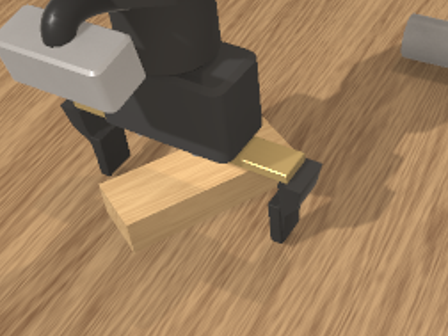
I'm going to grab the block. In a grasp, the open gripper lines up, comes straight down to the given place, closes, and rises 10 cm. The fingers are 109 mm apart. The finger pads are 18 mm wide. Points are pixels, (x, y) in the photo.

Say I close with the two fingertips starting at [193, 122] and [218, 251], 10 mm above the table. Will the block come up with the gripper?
Yes
